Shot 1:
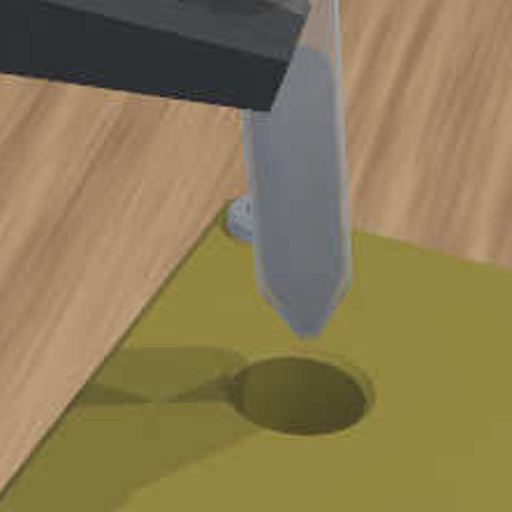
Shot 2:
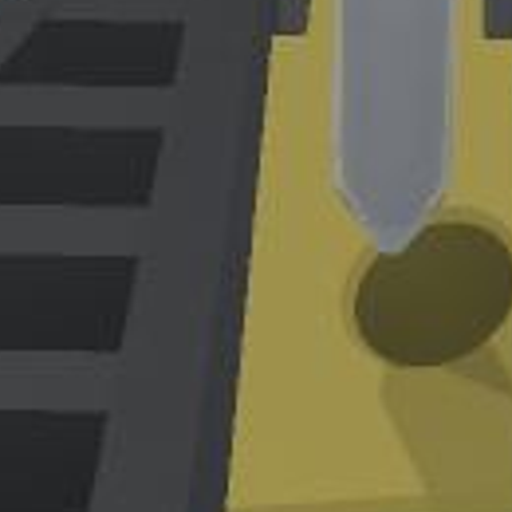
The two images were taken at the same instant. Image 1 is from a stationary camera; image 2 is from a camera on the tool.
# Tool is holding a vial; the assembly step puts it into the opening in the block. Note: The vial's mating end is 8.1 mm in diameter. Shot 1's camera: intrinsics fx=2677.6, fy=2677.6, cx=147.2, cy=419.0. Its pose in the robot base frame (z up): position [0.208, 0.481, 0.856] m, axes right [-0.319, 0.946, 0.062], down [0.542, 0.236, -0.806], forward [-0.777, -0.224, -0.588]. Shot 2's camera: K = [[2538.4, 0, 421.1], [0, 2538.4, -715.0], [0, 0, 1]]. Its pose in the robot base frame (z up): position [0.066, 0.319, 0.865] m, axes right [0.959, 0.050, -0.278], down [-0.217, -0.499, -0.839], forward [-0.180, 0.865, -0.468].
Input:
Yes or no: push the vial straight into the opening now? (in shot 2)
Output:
No. Swing the vial's upper end 15 deg left and 10 deg away from the camera, pivoting on its tip. Move the vial 1.5 mm right. Then slide it straight in.
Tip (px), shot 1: [308, 332]
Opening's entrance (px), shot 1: [298, 388]
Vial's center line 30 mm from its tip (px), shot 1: [290, 86]
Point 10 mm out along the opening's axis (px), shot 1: [309, 294]
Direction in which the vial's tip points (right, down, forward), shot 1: [0.09, 0.62, 0.78]
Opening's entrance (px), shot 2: [432, 284]
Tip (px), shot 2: [391, 242]
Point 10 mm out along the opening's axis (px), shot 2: [392, 190]
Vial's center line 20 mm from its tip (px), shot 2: [395, 53]
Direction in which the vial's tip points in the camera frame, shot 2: [-0.02, 0.83, 0.55]
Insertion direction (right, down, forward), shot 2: [0.28, 0.84, 0.47]
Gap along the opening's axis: 5.0 mm
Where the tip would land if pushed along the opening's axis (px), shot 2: [411, 288]
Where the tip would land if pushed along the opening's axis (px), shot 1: [302, 379]

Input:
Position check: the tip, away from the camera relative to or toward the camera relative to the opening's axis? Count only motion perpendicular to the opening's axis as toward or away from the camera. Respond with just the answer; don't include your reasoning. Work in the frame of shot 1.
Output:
Away
